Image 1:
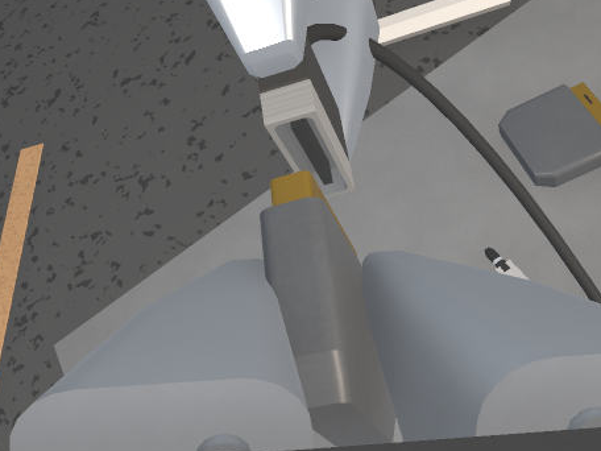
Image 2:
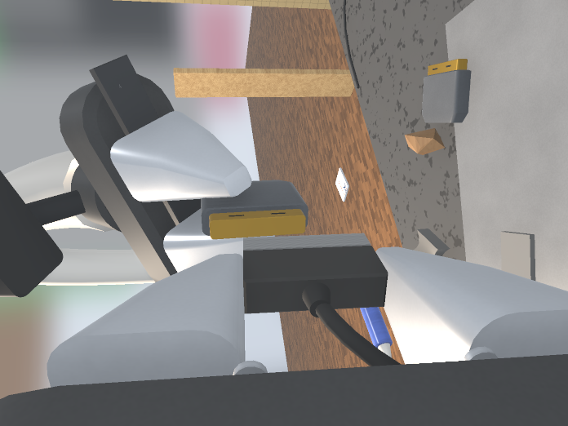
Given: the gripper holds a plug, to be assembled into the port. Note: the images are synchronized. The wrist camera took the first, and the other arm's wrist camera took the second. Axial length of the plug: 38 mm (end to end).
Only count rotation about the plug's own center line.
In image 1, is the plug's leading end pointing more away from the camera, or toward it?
Away
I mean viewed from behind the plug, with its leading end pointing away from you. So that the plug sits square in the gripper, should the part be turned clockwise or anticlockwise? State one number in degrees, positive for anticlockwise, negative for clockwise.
-22
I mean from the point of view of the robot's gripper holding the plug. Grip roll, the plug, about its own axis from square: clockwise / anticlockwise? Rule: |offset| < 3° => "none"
Anticlockwise
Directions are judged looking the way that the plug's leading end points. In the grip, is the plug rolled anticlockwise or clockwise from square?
Anticlockwise
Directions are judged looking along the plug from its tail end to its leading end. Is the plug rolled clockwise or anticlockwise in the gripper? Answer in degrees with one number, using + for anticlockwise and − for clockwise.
22
